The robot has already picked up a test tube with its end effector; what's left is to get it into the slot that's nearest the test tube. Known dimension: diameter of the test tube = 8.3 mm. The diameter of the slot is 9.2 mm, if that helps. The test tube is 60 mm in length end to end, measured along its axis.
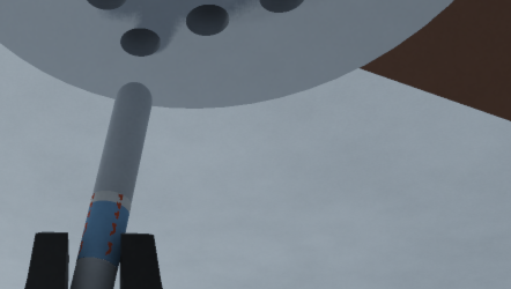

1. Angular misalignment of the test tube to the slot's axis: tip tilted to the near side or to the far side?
far side
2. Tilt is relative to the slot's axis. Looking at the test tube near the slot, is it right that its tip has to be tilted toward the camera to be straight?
Yes
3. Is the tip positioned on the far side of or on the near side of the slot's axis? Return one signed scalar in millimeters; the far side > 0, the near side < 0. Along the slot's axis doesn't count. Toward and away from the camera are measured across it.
2.9
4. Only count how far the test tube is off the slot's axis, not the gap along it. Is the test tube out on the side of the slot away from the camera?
Yes
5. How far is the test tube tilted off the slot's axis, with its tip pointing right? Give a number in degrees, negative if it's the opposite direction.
6
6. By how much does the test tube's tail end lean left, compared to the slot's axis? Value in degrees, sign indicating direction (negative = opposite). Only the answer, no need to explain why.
6
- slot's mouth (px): x=140, y=42
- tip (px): x=136, y=87
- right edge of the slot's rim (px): x=160, y=43
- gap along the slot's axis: 10.0 mm
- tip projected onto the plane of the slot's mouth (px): x=139, y=51
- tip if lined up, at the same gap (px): x=137, y=78
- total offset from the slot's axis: 2.9 mm
